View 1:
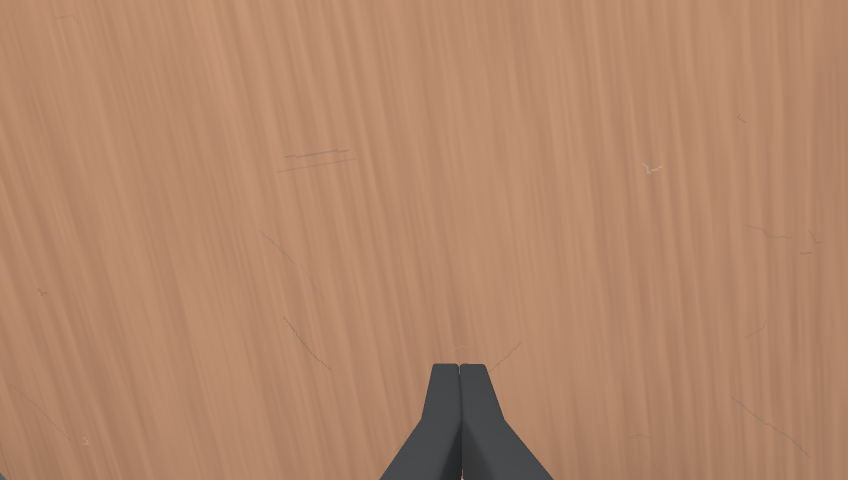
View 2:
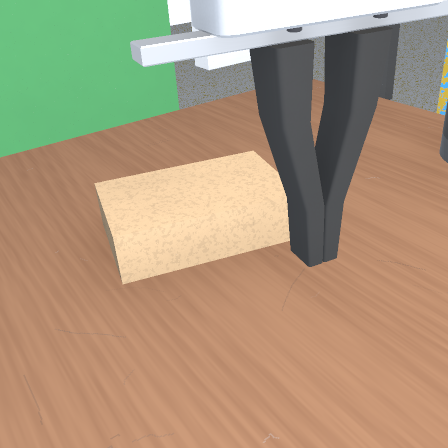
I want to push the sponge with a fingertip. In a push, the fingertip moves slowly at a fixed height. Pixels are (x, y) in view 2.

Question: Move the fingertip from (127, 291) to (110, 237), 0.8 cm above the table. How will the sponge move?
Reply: It slides, and turns clockwise by about 30° (seen from above).
